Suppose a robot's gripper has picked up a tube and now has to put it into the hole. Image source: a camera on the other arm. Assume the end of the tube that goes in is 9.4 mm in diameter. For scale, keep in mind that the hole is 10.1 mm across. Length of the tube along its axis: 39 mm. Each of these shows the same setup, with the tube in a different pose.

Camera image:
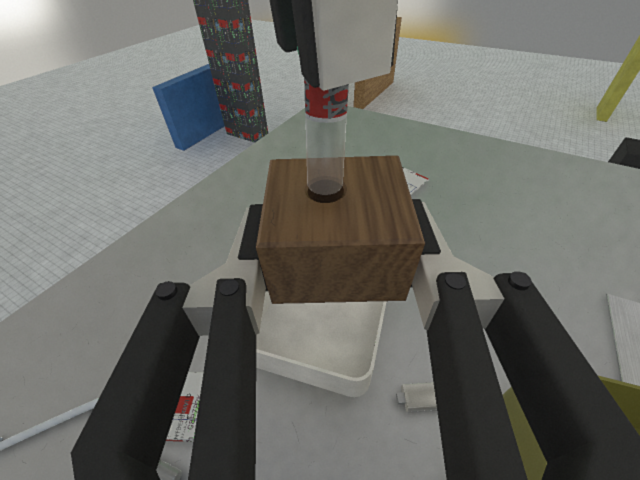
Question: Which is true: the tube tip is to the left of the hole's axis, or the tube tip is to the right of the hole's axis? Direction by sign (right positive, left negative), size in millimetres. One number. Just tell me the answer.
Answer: -0.2
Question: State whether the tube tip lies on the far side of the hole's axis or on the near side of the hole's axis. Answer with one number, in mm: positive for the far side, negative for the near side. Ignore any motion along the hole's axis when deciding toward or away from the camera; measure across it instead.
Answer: -1.8
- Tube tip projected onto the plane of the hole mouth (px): (325, 193)
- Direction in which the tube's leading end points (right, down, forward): [0.00, 0.75, 0.66]
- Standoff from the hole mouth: 2.4 mm

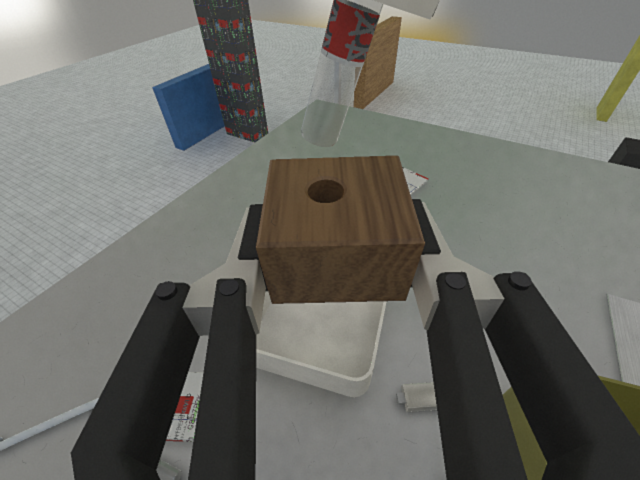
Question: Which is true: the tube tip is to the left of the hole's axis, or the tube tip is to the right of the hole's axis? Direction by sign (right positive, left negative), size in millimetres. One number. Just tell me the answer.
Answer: -1.5
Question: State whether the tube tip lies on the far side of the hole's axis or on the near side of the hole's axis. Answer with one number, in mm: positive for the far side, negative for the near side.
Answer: 3.8
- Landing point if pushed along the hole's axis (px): (320, 180)
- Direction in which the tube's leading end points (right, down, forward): [-0.27, 0.71, 0.65]
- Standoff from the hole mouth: 13.3 mm

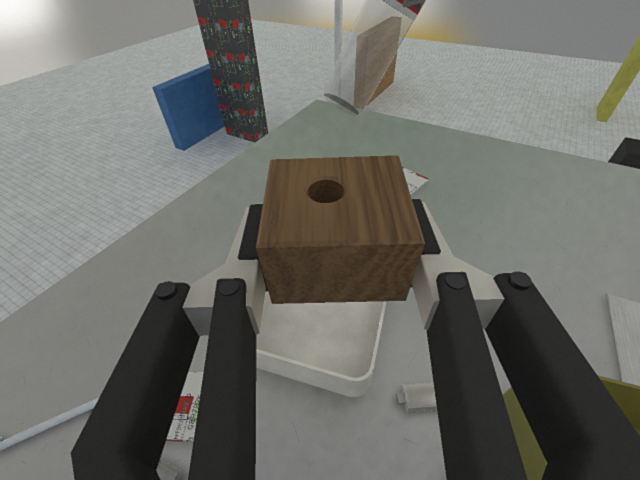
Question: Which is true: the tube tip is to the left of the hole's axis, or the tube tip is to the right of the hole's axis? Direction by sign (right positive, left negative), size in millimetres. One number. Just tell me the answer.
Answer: 3.8
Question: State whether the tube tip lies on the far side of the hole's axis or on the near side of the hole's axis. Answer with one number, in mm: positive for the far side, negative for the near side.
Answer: -2.0
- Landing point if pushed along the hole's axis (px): (339, 193)
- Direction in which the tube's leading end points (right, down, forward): [-0.44, 0.68, 0.59]
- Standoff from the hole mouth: 24.7 mm
